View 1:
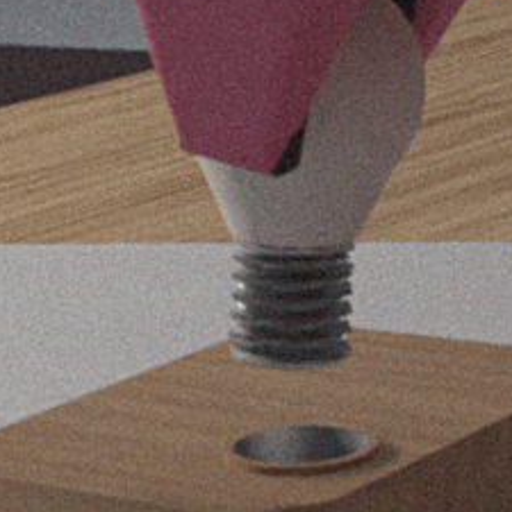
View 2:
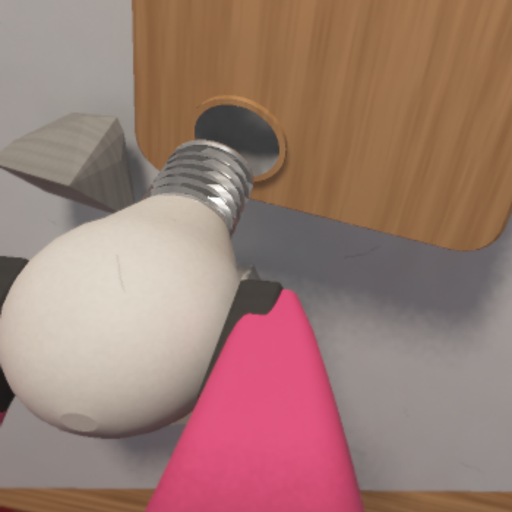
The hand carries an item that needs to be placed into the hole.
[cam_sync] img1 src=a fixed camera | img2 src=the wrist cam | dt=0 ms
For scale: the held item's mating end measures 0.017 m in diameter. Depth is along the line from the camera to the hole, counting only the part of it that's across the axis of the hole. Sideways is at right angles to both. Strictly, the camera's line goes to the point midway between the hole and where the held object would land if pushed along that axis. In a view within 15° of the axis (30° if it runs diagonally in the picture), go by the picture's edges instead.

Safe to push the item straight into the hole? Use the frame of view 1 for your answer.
Not yet. Tilt the item's back end 5° left, pivoting on its leading end. Move the item 0.0007 m right. Then push it straight in.
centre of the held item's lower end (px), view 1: (289, 356)
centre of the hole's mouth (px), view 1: (300, 444)
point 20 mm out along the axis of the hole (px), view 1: (291, 303)
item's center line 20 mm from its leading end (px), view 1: (294, 212)
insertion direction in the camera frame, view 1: [0.08, 0.97, 0.22]
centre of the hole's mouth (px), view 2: (237, 142)
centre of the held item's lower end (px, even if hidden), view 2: (213, 171)
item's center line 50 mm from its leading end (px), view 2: (92, 397)
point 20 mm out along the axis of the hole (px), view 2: (199, 195)
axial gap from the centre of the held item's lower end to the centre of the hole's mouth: 0.0125 m
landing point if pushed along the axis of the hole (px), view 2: (235, 139)
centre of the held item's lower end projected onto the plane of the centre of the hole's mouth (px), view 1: (294, 444)

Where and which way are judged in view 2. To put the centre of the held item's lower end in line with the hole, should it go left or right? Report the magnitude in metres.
right, 0.0005 m
